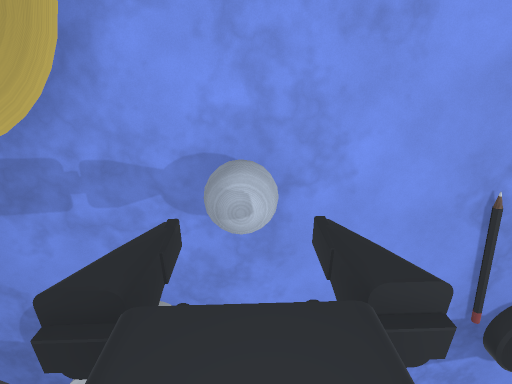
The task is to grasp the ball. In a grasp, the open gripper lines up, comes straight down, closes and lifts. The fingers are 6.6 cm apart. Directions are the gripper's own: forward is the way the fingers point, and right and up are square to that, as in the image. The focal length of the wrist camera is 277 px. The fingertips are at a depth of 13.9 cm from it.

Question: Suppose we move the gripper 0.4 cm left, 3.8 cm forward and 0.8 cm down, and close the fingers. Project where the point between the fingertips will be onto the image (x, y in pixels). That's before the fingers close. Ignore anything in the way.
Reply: [240, 211]

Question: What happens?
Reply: It slips out of the fingers as they lift.
